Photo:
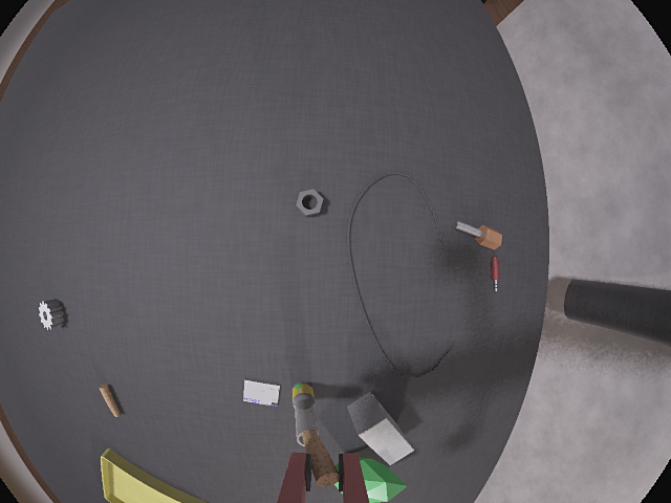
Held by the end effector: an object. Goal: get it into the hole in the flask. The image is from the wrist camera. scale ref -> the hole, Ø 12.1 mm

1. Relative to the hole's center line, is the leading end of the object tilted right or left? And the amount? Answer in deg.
left, 9.3 degrees
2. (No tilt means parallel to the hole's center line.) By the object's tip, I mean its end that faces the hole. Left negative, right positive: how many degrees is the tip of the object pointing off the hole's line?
-9.3°
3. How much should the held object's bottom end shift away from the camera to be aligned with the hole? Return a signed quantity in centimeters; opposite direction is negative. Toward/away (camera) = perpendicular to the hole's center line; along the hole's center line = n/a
+1.50
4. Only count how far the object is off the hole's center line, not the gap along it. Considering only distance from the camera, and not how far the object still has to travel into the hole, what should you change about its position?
Move it farther from the camera
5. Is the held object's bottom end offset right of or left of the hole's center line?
right
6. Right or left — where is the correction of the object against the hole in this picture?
Left
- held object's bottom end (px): (309, 434)
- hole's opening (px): (308, 439)
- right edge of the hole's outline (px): (316, 438)
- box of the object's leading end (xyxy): [301, 428, 316, 439]
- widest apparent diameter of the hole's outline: 18 px
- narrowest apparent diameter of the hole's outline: 12 px
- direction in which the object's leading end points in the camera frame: [-0.31, -0.05, 0.95]
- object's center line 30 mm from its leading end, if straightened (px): (314, 468)
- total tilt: 9.5 degrees
